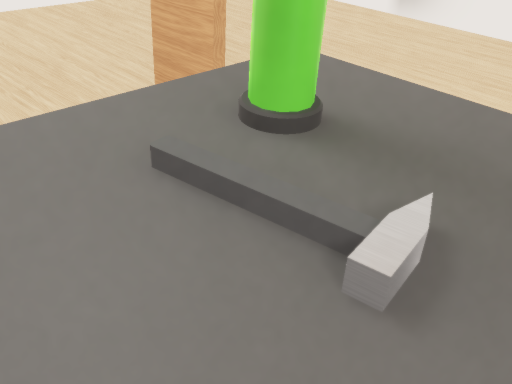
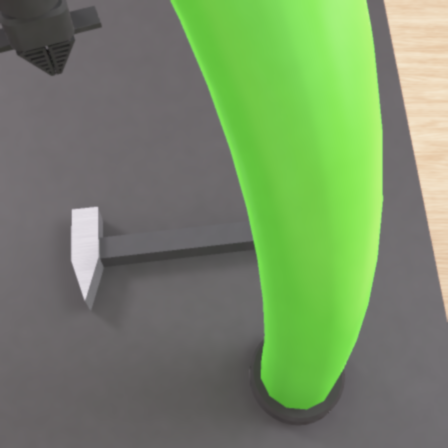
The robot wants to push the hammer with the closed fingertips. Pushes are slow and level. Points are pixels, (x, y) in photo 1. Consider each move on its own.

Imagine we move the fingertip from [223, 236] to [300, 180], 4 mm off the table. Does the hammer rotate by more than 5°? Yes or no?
Yes

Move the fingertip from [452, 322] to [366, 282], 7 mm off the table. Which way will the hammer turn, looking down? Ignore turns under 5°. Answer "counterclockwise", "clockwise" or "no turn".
clockwise

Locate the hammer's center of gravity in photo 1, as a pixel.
[375, 242]

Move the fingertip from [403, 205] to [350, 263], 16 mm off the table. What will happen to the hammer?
It slides, and turns counterclockwise by about 25° (seen from above).

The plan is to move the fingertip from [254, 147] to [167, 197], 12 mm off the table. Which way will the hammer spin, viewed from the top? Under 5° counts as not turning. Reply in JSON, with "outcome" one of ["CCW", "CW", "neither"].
{"outcome": "CCW"}

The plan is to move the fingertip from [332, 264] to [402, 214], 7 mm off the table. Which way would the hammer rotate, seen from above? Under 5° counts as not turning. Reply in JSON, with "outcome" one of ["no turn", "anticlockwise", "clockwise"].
{"outcome": "clockwise"}

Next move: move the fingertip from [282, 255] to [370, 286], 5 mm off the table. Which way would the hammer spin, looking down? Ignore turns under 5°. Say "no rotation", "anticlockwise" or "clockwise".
anticlockwise

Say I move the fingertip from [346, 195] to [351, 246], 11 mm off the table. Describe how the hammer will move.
It slides, and turns counterclockwise by about 30° (seen from above).
